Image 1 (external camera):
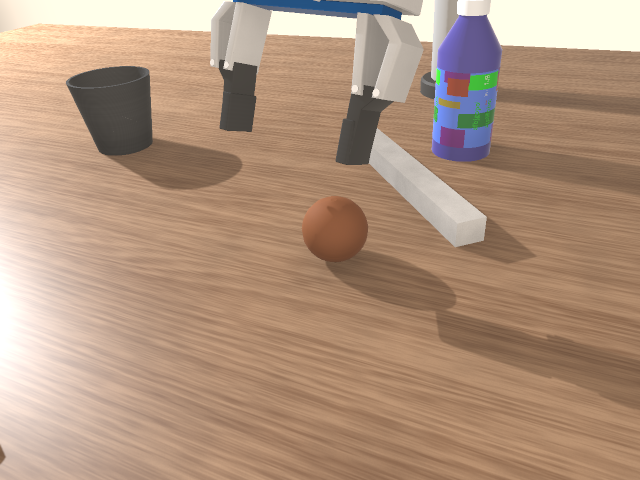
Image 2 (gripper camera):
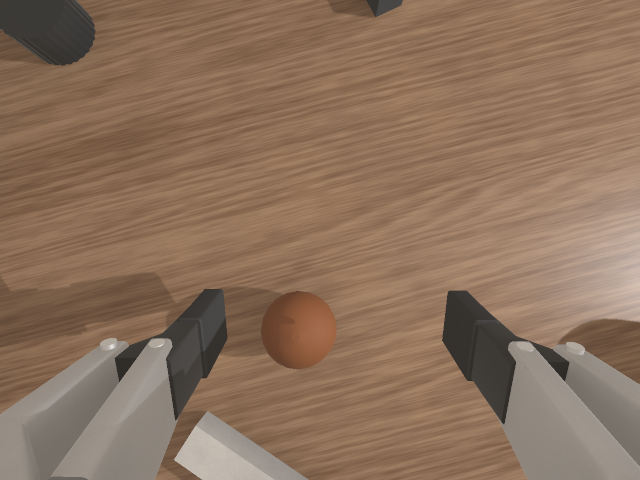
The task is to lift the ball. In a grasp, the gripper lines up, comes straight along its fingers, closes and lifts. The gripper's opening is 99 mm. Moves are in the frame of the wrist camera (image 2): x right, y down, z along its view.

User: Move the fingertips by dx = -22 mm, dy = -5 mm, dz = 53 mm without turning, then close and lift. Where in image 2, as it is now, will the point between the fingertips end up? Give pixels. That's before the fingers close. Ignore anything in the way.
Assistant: [295, 287]

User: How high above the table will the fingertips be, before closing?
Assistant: 42 mm

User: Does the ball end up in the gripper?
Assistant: No.

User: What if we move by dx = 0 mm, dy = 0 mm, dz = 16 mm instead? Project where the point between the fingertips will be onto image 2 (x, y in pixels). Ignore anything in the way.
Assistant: [333, 308]
